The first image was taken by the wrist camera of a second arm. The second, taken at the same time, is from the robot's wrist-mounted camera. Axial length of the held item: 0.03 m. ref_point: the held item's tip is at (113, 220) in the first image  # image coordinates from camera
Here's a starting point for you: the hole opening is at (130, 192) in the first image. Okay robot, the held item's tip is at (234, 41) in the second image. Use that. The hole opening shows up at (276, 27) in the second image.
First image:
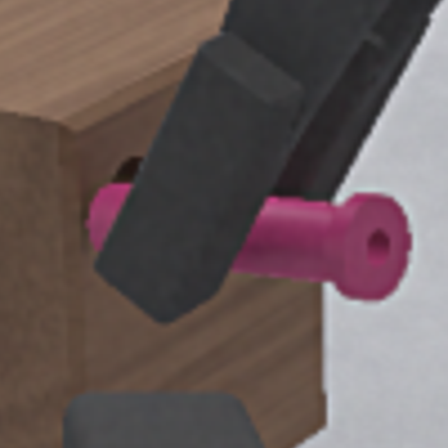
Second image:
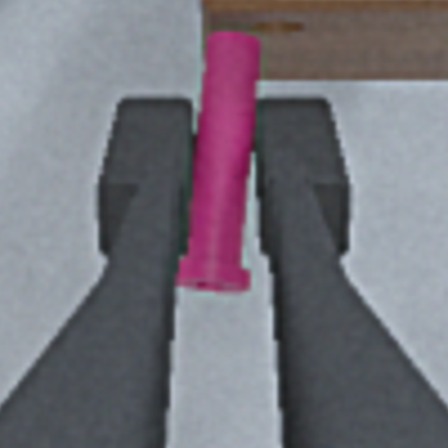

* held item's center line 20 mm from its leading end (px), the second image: (218, 199)
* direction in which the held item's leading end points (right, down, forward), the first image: [-0.65, -0.09, 0.75]
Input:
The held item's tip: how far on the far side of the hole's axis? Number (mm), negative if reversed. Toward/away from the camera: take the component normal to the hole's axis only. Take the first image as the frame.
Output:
-4
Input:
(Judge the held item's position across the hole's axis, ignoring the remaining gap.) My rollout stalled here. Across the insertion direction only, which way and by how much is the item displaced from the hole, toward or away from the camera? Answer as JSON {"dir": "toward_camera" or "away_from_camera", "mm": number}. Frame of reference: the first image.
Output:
{"dir": "toward_camera", "mm": 4}
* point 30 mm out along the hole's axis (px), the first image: (412, 253)
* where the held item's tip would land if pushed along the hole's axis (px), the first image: (98, 217)
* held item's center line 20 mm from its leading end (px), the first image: (283, 238)
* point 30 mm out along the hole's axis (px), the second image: (278, 273)
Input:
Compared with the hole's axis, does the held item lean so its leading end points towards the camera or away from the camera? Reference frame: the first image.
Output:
away
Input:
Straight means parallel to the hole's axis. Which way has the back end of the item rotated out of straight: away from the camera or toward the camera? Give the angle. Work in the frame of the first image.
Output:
Toward the camera, 9°
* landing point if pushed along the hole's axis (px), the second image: (234, 28)
